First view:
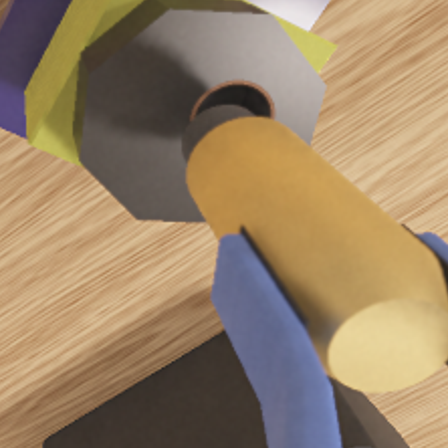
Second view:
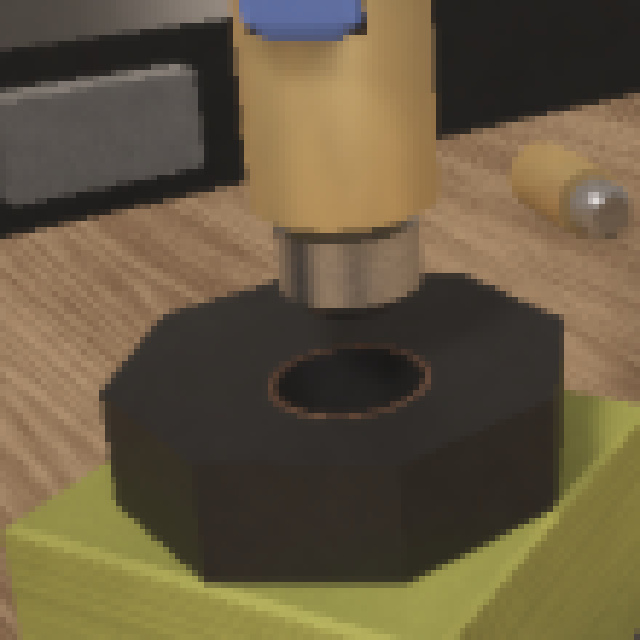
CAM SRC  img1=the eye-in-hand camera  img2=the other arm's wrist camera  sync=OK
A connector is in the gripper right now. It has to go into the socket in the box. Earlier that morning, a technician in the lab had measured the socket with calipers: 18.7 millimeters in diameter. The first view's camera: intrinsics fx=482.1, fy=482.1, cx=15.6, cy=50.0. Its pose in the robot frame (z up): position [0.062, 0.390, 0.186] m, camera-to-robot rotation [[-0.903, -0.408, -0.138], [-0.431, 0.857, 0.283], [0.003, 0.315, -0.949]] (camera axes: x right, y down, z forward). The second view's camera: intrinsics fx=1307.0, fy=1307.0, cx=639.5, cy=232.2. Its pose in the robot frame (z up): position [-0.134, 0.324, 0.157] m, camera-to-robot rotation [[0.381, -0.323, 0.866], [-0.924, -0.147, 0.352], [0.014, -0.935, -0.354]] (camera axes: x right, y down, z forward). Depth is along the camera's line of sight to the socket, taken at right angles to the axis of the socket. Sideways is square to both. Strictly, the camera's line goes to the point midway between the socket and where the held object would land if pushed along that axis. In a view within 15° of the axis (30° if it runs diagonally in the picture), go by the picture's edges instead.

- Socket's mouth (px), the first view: x=232, y=119
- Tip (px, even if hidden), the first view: x=217, y=136
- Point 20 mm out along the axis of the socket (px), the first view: x=274, y=162
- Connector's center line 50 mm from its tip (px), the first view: x=370, y=321
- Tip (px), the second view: x=352, y=299
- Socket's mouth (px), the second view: x=350, y=379
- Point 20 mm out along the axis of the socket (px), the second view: x=339, y=234
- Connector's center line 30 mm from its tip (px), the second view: x=337, y=75
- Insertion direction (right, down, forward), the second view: [-0.01, 0.93, 0.35]
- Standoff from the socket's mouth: 8.2 mm
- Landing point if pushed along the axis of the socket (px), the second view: x=356, y=355
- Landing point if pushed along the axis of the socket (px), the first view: x=203, y=119

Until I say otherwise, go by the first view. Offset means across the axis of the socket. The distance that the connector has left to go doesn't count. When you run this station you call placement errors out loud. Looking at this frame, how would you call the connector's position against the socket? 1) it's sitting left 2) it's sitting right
1

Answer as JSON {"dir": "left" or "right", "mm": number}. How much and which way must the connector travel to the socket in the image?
{"dir": "right", "mm": 5.2}

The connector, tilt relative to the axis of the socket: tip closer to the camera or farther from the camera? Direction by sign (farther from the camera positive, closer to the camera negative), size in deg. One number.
0
